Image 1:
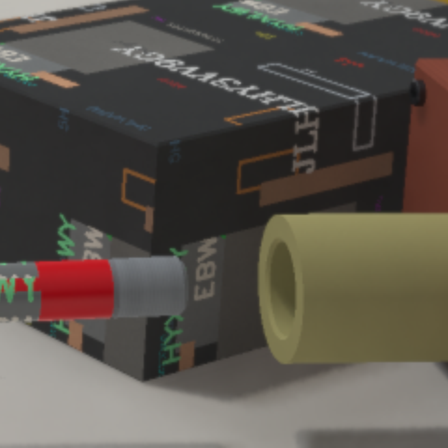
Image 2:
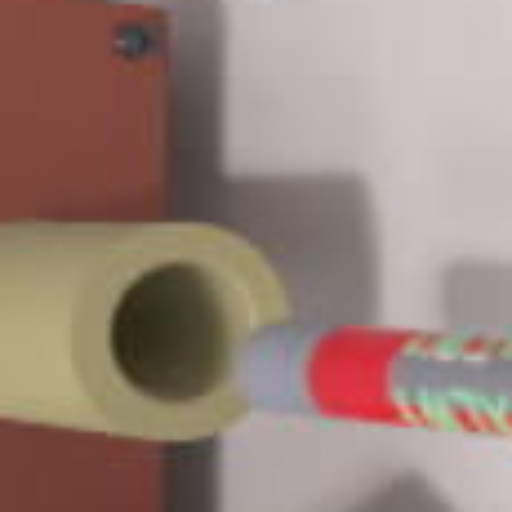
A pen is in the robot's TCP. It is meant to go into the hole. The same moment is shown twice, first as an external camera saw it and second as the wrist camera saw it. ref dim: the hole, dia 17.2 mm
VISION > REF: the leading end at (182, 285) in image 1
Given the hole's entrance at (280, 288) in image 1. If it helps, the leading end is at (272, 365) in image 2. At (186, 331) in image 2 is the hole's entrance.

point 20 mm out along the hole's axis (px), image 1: (173, 289)
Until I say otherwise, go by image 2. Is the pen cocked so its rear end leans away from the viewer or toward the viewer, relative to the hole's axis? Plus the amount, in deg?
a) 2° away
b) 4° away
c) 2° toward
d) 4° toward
a
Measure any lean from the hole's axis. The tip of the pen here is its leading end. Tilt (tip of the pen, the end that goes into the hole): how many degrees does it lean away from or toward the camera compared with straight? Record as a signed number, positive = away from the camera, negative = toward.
-2°
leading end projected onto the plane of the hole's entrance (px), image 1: (274, 284)
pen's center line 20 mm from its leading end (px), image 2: (383, 375)
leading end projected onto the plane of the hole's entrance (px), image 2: (189, 358)
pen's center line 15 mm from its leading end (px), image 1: (102, 288)
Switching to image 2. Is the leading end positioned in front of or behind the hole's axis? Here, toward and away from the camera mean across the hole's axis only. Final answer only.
behind
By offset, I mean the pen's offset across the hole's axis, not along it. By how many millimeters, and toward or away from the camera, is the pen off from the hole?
0.9 mm away from the camera.
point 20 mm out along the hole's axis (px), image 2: (281, 339)
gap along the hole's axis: 17.5 mm
